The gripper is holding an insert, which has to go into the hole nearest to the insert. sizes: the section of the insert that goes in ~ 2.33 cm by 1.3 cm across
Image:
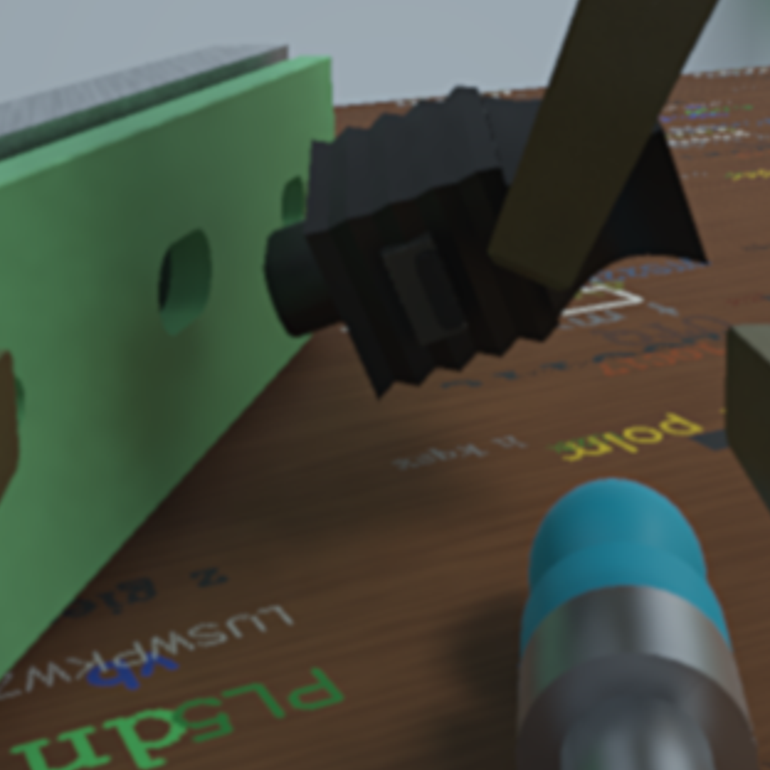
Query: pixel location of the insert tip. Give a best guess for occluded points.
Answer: [280, 285]
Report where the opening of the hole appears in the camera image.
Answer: [186, 280]
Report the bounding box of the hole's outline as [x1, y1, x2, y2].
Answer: [158, 228, 211, 334]
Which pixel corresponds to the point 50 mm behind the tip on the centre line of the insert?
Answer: [586, 173]
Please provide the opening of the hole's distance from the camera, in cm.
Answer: 22.4 cm
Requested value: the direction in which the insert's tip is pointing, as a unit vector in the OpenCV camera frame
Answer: [-0.93, 0.34, 0.11]
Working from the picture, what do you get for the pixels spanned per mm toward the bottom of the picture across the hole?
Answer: 6.5
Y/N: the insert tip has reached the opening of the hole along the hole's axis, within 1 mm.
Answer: No
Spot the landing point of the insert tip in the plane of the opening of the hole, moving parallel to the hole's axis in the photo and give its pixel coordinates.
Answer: [191, 283]
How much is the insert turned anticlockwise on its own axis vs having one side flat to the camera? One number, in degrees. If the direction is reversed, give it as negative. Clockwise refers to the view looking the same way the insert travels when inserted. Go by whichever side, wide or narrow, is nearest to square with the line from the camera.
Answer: 23
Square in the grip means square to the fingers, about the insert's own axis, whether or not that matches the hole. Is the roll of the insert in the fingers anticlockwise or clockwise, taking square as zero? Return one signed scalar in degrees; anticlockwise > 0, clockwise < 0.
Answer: 15
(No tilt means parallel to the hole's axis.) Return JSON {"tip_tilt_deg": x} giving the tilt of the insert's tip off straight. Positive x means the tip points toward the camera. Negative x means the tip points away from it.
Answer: {"tip_tilt_deg": 4}
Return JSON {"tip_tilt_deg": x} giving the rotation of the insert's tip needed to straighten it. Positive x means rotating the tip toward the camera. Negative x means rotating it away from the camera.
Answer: {"tip_tilt_deg": -4}
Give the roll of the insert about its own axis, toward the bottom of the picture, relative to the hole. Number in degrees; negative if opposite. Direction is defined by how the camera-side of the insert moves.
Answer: 13
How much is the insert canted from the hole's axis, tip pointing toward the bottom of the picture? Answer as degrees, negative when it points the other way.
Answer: 21
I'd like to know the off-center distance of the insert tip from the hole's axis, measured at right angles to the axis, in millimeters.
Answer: 2.3 mm
